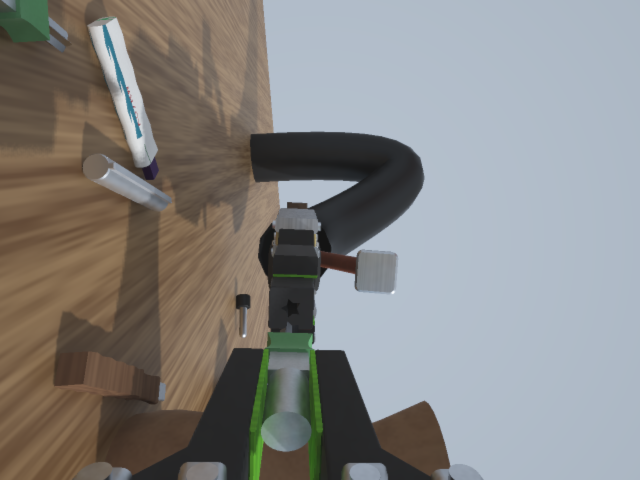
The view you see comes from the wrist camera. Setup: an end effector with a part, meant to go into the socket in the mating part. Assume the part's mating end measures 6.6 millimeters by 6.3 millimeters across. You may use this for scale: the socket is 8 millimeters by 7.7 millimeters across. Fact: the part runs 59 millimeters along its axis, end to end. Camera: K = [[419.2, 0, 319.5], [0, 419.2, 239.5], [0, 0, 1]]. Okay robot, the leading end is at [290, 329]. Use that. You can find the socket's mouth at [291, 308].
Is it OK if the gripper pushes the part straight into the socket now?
Yes. It's lined up and straight, so slide it straight in.
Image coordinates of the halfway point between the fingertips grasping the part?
[288, 382]
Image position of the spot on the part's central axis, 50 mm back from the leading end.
[287, 408]
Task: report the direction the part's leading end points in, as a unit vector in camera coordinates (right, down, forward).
[-0.06, -0.16, 0.99]
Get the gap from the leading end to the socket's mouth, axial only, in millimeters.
22.2 mm
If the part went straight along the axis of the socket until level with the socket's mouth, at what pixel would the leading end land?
[291, 309]
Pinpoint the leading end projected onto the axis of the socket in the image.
[290, 328]
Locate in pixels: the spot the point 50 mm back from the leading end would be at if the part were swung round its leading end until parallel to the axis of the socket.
[286, 408]
